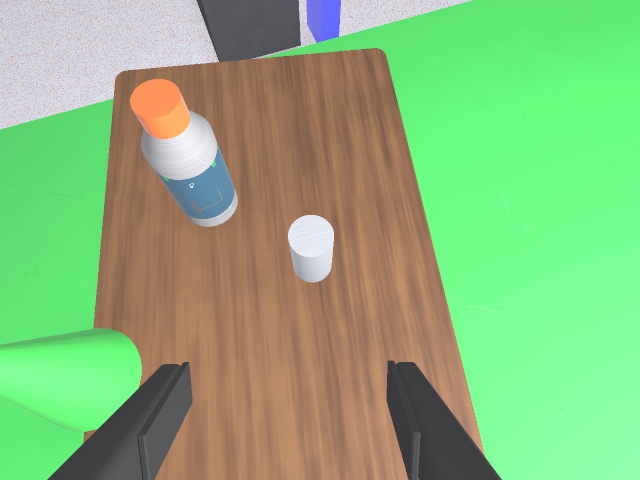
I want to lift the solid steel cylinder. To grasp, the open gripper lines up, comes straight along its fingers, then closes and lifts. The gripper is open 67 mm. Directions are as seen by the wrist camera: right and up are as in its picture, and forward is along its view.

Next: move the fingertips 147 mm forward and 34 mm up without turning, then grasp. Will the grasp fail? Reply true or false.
false
